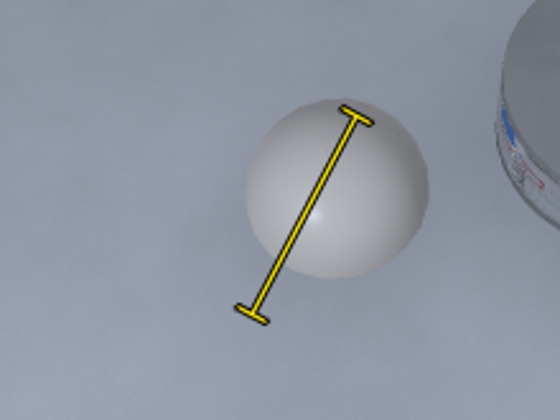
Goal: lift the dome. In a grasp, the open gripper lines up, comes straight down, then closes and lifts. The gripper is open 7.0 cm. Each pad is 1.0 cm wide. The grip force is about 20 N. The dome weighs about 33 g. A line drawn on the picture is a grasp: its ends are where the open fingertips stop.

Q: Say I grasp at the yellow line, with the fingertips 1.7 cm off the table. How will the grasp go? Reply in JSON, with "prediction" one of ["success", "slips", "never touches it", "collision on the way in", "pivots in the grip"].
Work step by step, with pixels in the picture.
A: Open fingertips: (251, 314) and (356, 116)
Way in: a finger hits the dome at (362, 109).
Answer: {"prediction": "collision on the way in"}
